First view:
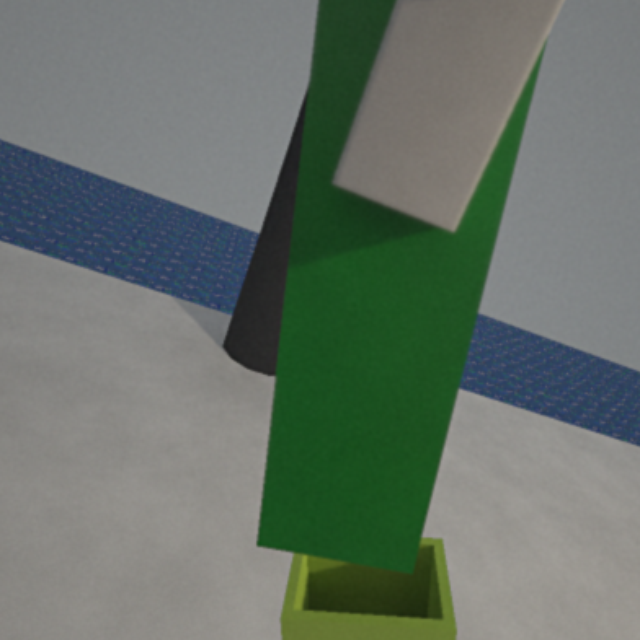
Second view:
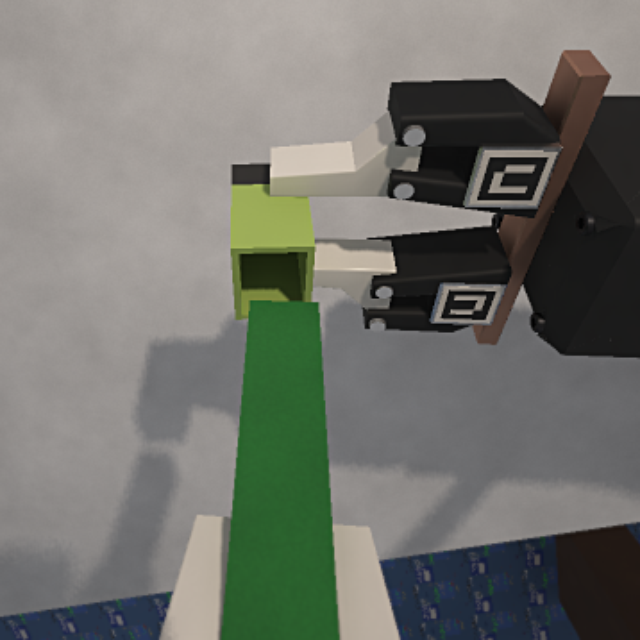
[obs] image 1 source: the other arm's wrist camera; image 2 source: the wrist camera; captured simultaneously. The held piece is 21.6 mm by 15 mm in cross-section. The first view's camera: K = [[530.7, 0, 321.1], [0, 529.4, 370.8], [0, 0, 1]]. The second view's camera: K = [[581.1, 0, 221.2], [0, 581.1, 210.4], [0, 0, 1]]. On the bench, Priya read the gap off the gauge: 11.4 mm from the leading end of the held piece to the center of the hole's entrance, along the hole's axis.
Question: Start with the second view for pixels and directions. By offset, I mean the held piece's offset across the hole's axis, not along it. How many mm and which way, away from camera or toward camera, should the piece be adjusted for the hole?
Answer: 4.9 mm toward the camera.

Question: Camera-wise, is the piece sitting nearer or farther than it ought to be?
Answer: farther

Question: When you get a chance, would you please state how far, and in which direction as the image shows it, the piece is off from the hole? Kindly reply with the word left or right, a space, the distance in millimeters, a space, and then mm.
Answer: right 1.8 mm

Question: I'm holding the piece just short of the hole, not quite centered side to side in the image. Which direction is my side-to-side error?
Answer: Rightward.

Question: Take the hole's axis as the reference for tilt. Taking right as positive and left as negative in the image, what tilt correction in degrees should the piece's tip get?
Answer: -4°

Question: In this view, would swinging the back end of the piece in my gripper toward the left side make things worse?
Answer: Yes

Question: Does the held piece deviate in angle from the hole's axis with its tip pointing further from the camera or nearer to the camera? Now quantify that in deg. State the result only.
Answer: 9 degrees further
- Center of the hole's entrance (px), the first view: (368, 574)
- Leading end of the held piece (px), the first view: (337, 526)
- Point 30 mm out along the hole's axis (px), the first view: (372, 411)
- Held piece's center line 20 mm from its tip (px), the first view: (359, 406)
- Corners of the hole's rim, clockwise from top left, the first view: (306, 537), (433, 544), (443, 619), (293, 609)
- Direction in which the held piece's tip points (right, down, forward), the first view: [-0.14, 0.92, 0.36]
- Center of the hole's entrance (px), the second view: (272, 285)
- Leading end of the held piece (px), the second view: (283, 336)
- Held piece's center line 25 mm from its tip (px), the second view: (282, 430)
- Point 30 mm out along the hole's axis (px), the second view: (279, 399)
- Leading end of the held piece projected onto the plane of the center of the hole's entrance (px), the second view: (280, 298)
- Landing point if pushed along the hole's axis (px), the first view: (337, 582)

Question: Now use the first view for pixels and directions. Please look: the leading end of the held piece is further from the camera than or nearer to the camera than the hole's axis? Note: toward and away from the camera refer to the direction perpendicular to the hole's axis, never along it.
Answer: Nearer
